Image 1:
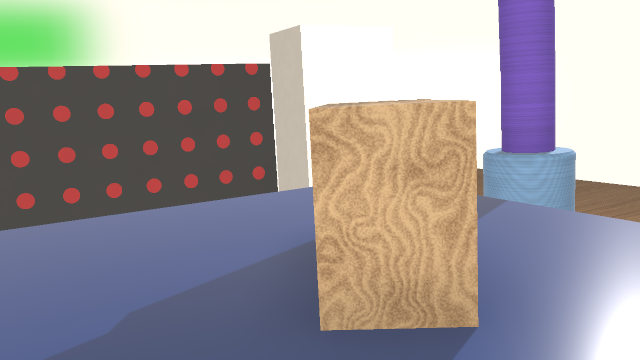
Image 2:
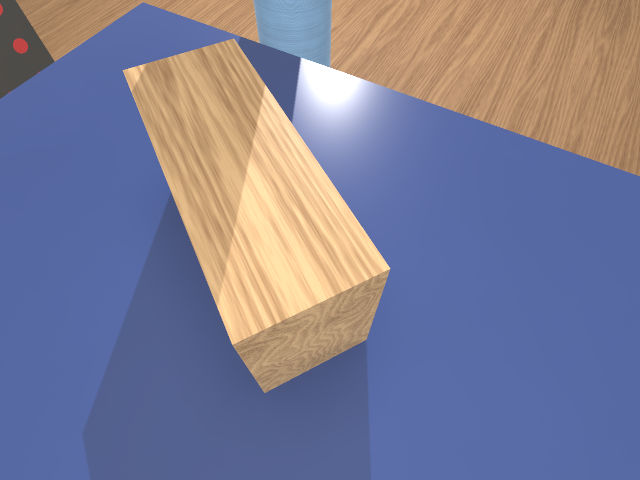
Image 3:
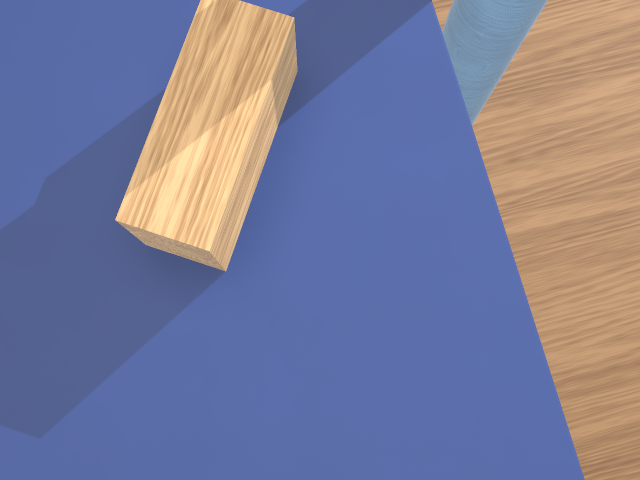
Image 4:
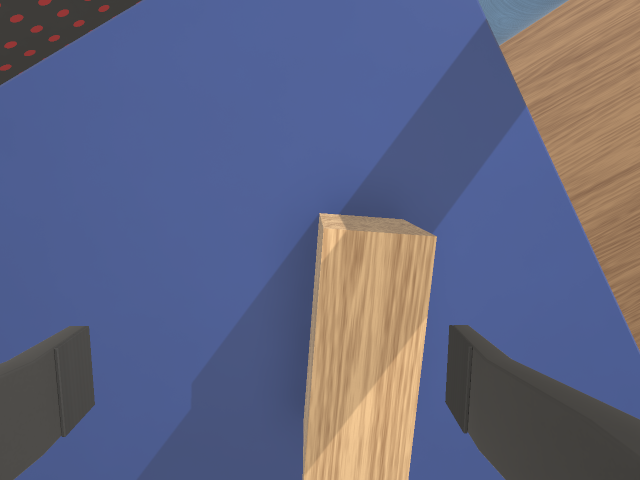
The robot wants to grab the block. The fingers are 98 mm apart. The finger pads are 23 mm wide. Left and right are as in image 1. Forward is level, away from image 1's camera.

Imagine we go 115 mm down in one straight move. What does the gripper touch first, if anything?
The block
